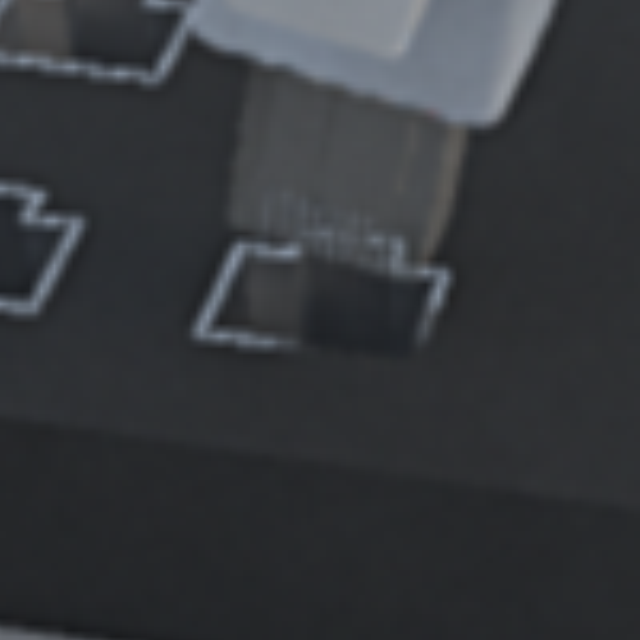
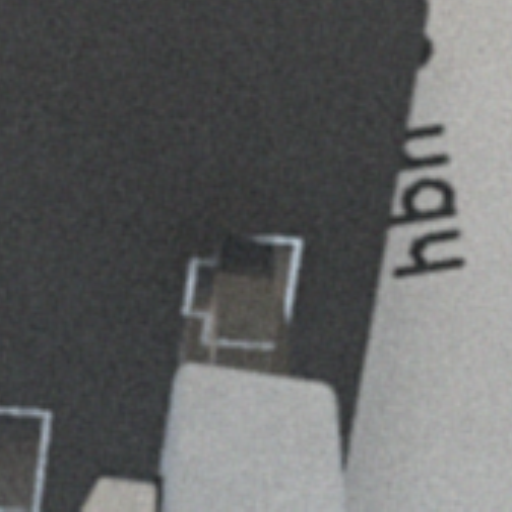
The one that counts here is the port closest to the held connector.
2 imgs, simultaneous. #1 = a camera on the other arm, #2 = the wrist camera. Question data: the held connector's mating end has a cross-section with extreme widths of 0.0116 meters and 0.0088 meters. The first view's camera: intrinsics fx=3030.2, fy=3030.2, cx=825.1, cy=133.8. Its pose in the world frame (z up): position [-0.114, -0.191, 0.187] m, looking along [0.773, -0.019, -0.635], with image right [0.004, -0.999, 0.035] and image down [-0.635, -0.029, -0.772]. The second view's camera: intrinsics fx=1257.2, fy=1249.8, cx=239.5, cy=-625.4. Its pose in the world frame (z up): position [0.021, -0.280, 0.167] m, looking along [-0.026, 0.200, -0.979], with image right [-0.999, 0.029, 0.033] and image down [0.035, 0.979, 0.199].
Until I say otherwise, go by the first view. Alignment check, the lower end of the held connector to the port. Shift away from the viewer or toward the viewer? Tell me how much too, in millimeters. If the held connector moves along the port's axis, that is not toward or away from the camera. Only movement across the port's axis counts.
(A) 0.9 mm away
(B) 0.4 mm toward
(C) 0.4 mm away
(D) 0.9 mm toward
D
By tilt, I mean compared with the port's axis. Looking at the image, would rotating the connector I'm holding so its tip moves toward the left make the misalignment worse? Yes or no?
Yes
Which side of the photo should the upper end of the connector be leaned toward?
The left.
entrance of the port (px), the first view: (323, 304)
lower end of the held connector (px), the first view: (338, 224)
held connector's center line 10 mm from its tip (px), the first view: (362, 93)
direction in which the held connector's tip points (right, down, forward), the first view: [-0.23, 0.77, 0.60]
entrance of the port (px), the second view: (251, 291)
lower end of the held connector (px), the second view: (241, 334)
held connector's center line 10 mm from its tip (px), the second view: (241, 421)
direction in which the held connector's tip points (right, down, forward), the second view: [0.00, 0.00, 1.00]
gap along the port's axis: 5.4 mm
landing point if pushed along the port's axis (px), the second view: (239, 283)
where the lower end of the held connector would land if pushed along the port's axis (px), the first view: (344, 291)
